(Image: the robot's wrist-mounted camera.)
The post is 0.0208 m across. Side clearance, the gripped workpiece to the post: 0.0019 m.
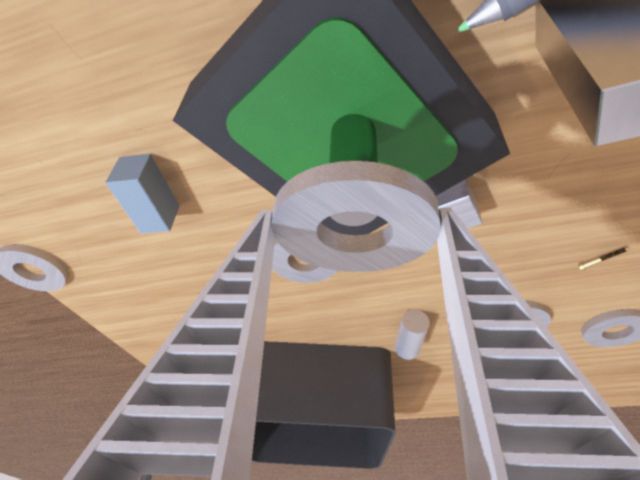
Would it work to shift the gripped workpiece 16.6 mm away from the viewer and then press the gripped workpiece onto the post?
Not yet. Swing the gripped workpiece's back end 10 deg toward the viewer, pivoting on its leading end. Then make that move, and push it straight on.
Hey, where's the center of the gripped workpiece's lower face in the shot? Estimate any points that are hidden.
(354, 215)
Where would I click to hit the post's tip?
(353, 207)
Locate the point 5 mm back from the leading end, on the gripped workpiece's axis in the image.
(354, 228)
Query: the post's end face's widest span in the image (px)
54
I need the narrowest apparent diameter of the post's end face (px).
38
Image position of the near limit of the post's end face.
(353, 187)
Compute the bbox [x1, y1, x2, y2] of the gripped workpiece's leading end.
[274, 160, 437, 255]
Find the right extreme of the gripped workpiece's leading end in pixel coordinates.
(437, 216)
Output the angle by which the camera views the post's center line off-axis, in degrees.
44
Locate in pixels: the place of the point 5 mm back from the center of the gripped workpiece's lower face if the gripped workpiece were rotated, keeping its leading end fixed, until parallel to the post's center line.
(355, 226)
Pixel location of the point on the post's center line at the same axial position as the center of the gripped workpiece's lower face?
(353, 248)
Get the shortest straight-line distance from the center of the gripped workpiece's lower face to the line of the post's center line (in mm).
16.6
